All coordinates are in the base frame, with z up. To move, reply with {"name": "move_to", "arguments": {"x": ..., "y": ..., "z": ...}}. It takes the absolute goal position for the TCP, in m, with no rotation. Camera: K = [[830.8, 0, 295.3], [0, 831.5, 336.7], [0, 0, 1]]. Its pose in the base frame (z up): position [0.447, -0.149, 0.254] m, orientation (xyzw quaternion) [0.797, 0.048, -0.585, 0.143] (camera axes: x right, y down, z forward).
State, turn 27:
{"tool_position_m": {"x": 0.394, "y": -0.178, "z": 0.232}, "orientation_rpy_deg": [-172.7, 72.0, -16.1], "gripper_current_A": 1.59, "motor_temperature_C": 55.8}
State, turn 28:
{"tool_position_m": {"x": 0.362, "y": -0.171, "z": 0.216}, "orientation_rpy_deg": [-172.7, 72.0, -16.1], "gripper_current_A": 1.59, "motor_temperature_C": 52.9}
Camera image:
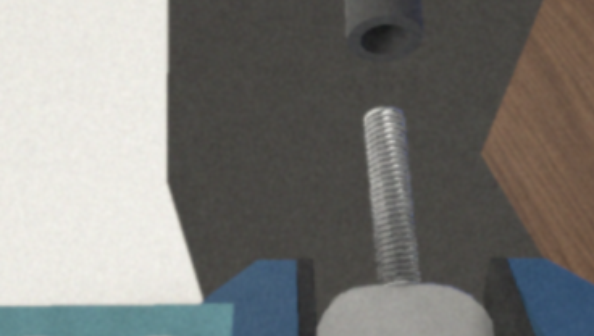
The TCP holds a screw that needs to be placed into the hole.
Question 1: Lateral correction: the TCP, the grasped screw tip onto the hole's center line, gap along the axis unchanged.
{"name": "move_to", "arguments": {"x": 0.372, "y": -0.165, "z": 0.220}}
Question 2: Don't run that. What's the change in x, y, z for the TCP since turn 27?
{"x": -0.032, "y": 0.007, "z": -0.016}
